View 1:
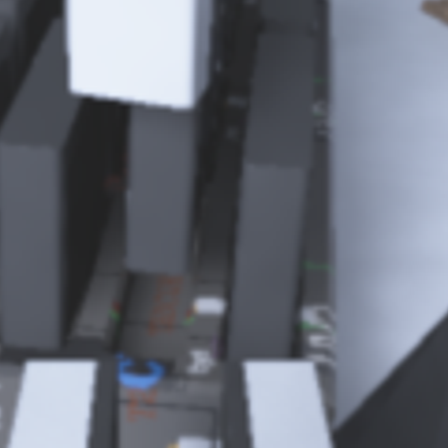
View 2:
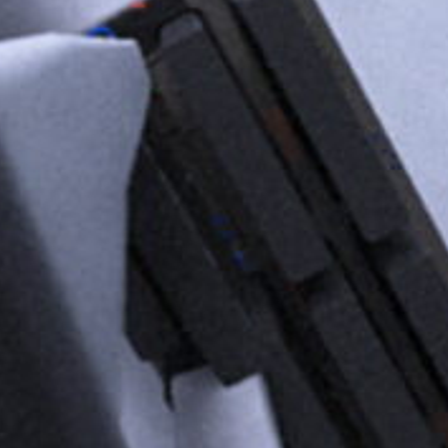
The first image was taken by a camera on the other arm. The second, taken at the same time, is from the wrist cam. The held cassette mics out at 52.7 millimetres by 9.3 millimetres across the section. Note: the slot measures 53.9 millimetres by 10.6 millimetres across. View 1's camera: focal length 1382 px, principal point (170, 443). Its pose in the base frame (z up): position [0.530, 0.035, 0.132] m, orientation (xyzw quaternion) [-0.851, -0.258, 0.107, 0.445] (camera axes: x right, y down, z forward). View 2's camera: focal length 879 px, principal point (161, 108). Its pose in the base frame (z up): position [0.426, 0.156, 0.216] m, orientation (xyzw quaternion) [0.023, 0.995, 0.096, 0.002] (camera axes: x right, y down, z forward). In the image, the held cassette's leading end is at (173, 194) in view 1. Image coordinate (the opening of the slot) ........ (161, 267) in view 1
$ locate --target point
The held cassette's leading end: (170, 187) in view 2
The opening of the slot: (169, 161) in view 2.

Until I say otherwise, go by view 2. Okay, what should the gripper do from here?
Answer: Move the held cassette 2.6 mm up in the image. Then guide it straight in.
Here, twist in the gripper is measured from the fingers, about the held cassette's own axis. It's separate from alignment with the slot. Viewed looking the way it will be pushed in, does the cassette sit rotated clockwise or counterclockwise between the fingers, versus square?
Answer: counterclockwise
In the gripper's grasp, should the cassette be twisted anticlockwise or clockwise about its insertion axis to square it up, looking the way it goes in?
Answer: Clockwise
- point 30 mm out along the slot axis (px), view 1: (169, 89)
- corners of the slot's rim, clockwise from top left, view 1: (146, 193), (205, 198), (179, 357), (107, 350)
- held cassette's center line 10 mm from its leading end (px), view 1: (176, 134)
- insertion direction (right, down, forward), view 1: [-0.05, 0.81, 0.58]
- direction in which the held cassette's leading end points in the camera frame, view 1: [-0.04, 0.81, 0.58]
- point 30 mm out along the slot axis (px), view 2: (171, 201)
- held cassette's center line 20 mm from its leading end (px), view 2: (171, 217)
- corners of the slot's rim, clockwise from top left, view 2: (88, 70), (129, 46), (247, 249), (207, 271)
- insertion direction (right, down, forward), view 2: [0.00, -0.19, 0.98]
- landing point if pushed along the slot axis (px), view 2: (169, 173)
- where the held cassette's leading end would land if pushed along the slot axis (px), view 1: (170, 260)
